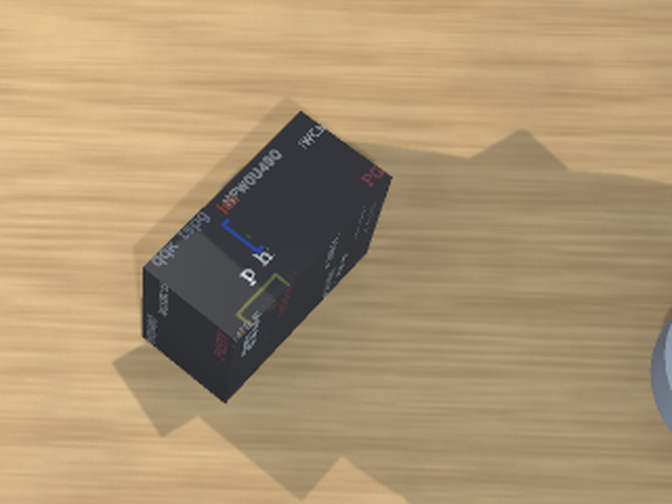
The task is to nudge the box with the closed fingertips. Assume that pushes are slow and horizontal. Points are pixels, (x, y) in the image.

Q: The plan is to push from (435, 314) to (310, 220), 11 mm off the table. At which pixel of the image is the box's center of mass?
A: (262, 259)

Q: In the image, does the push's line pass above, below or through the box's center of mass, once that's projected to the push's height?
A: Above it

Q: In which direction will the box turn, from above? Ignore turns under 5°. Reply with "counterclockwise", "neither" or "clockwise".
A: counterclockwise
